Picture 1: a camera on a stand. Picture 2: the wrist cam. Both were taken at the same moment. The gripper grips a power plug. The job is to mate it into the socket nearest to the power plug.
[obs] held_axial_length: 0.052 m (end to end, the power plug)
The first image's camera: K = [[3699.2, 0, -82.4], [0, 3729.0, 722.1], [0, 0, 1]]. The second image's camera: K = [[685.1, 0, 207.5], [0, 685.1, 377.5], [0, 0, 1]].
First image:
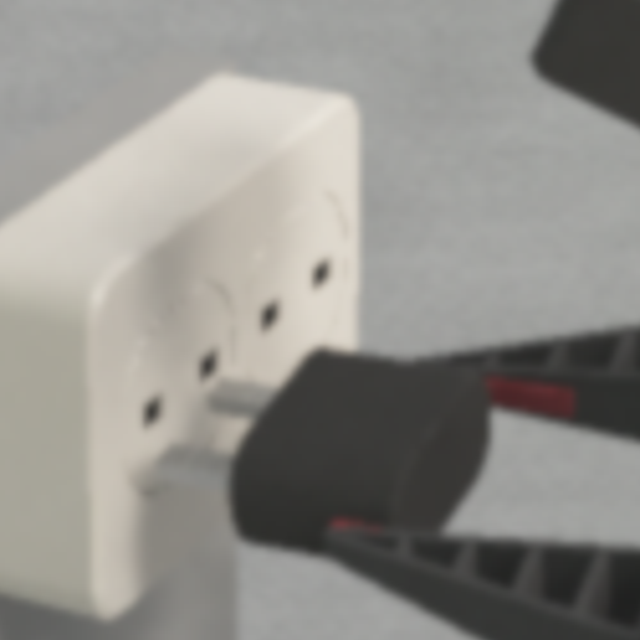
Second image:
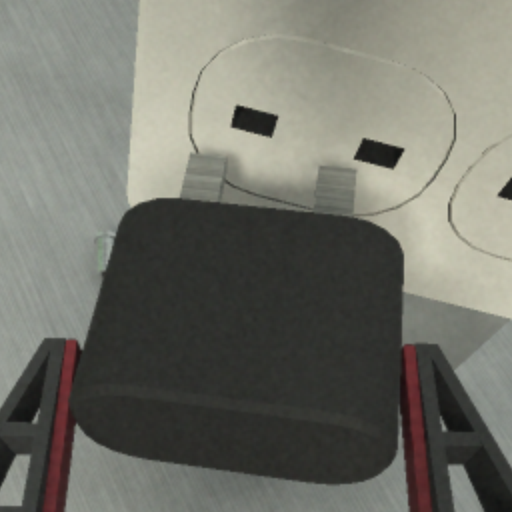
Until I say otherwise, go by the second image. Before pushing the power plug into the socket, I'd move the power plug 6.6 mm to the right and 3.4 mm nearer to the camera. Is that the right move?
Not yet. Twist the power plug 10° clockwise, as seen from its rear end. Then make that move, and guide it straight in.
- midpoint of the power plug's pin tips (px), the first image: (187, 427)
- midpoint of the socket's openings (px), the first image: (180, 388)
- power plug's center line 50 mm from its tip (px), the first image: (436, 471)
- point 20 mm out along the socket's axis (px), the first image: (275, 409)
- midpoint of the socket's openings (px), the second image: (316, 137)
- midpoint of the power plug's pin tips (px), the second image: (272, 167)
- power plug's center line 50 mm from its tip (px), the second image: (230, 430)
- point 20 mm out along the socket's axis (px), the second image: (302, 230)
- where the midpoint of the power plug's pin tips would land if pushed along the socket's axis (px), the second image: (276, 146)
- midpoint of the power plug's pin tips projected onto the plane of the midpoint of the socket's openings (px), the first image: (165, 422)
